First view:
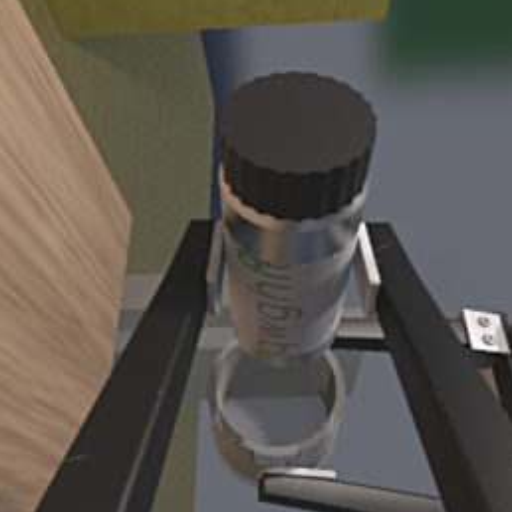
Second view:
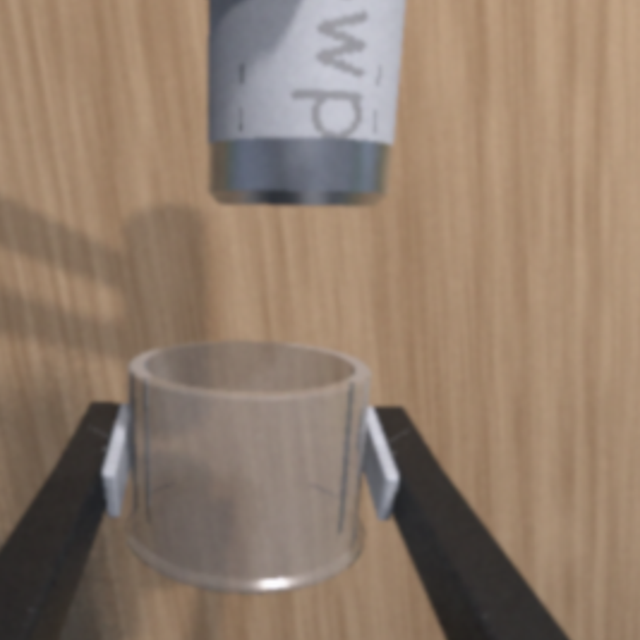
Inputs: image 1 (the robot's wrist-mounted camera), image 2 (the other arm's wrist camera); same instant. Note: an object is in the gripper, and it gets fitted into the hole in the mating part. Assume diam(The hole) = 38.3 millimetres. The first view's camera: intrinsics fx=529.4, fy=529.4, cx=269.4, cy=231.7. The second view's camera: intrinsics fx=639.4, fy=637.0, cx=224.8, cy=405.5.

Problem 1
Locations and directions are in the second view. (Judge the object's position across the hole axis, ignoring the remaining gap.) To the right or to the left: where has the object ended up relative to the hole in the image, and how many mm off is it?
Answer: To the right, 7.3 mm

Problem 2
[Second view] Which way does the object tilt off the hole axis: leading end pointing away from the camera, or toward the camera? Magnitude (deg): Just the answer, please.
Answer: 0 deg

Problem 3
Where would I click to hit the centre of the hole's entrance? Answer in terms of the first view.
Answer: (276, 384)

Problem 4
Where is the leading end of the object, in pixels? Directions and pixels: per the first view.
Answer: (284, 321)

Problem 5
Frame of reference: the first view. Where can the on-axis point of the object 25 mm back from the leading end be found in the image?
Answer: (288, 271)

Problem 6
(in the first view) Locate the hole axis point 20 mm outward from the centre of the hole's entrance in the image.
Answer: (277, 356)

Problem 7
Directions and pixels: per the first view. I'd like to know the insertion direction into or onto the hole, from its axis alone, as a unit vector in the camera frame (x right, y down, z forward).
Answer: [-0.01, 0.63, 0.78]

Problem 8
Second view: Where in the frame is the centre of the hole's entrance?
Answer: (248, 363)

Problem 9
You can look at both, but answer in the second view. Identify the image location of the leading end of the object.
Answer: (296, 205)

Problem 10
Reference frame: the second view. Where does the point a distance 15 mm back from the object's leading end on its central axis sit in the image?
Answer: (300, 108)

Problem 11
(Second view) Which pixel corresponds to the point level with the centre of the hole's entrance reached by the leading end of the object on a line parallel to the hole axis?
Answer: (288, 366)

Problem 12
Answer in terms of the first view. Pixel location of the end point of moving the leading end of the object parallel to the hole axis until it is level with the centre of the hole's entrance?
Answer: (282, 363)

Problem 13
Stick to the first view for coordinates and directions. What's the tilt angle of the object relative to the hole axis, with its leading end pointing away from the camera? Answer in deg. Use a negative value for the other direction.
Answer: 0
